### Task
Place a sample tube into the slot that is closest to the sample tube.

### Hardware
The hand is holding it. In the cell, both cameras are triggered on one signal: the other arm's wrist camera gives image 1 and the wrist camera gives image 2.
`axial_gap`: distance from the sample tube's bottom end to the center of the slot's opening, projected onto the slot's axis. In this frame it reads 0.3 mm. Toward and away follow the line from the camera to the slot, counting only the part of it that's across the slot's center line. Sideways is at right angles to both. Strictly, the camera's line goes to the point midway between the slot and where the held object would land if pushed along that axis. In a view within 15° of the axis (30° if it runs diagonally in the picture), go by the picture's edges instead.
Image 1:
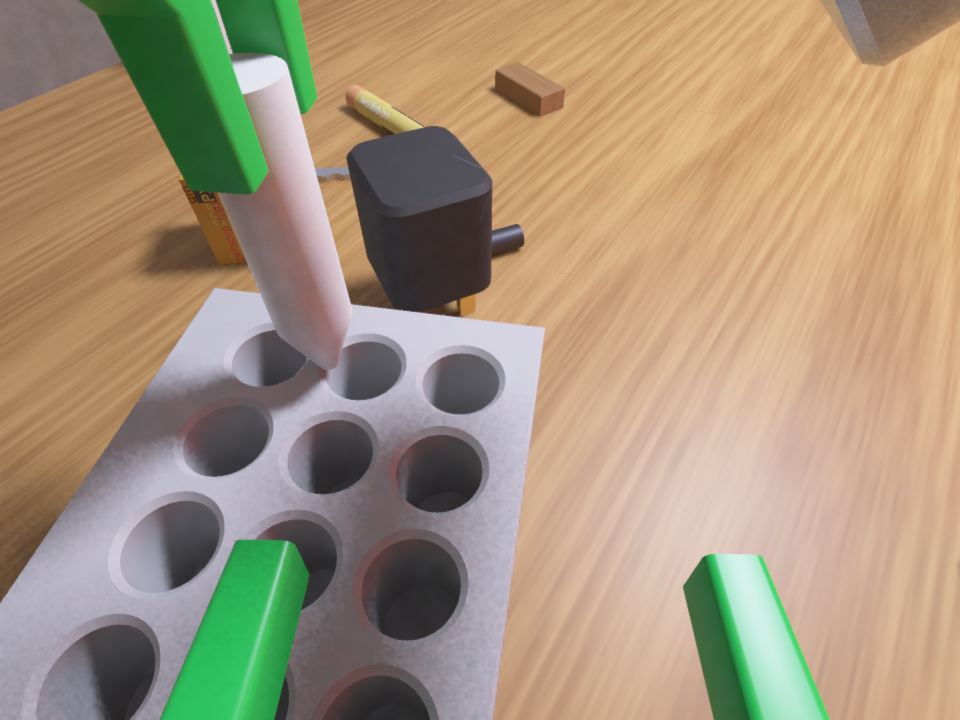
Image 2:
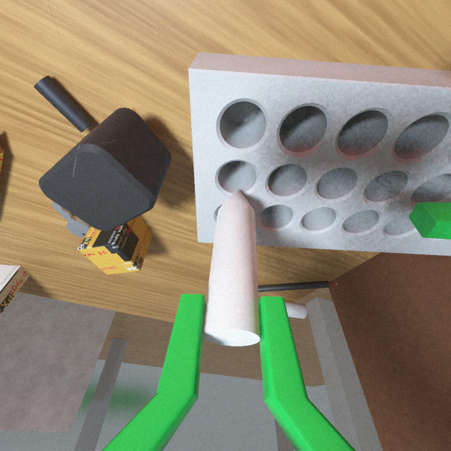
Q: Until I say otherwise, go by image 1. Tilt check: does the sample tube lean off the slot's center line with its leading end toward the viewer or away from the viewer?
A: toward
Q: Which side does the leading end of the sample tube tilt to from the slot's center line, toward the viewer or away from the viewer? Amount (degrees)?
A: 3 deg toward
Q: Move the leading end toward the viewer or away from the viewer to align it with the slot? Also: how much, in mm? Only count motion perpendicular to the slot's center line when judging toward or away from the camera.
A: 4.0 mm toward
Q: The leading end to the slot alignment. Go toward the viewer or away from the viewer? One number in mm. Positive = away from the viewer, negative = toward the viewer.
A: -4.0
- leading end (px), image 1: (329, 363)
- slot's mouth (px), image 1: (362, 365)
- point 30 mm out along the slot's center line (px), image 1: (340, 285)
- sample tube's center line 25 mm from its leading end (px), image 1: (306, 295)
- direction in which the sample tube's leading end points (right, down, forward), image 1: [0.02, 0.66, 0.75]
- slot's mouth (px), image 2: (237, 179)
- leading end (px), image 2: (237, 194)
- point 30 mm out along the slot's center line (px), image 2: (238, 218)
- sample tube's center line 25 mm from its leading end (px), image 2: (235, 226)
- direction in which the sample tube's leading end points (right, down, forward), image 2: [0.06, -0.73, 0.68]
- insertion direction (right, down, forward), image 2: [0.02, -0.72, 0.69]
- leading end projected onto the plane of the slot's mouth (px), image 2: (237, 193)
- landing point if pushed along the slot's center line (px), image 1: (329, 364)
